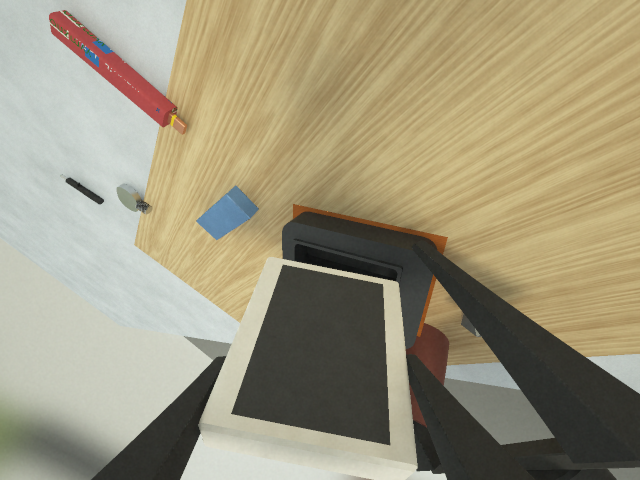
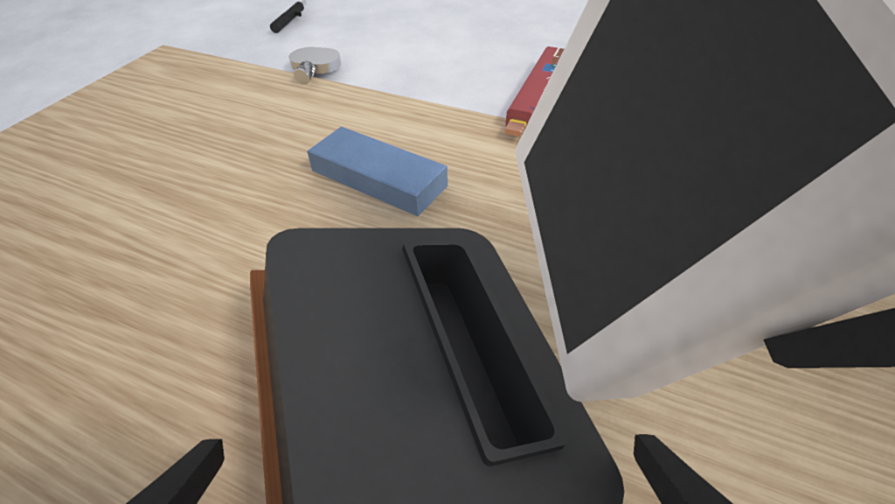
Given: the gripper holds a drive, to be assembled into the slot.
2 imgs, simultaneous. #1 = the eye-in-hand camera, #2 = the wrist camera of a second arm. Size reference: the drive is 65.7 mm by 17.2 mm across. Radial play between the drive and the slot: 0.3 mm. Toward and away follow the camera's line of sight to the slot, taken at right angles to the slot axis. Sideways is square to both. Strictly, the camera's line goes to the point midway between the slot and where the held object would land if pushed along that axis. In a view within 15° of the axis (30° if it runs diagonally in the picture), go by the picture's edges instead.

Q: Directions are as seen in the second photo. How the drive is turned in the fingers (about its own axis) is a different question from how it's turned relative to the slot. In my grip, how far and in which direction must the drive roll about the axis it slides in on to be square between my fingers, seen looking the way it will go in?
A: 9° counterclockwise
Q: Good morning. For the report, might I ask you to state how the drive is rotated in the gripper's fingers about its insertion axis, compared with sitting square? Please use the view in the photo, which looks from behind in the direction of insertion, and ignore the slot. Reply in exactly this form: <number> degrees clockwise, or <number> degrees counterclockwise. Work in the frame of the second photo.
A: 9 degrees clockwise
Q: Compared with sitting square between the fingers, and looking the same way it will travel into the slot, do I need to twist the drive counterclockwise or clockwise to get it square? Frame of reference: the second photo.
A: counterclockwise
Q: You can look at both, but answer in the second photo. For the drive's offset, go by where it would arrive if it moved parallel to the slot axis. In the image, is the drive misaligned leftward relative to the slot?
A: No
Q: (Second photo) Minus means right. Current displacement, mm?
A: -12.1 mm
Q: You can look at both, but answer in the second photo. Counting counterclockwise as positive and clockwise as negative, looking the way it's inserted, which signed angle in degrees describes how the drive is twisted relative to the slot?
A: -9°
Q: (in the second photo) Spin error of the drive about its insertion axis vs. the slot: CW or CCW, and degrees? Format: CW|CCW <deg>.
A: CW 9
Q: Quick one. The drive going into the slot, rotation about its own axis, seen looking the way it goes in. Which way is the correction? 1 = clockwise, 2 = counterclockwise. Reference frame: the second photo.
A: 2
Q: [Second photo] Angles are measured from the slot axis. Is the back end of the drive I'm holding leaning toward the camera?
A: Yes.
